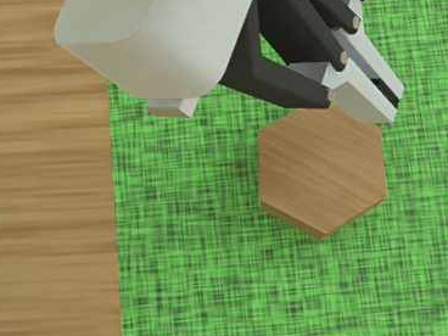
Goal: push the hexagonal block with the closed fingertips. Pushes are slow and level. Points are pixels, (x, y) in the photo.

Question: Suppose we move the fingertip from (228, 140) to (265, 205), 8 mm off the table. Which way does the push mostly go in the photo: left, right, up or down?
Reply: down

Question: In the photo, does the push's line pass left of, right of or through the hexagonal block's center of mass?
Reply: Left of it

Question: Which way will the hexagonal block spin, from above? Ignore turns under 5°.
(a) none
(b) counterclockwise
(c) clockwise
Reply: b
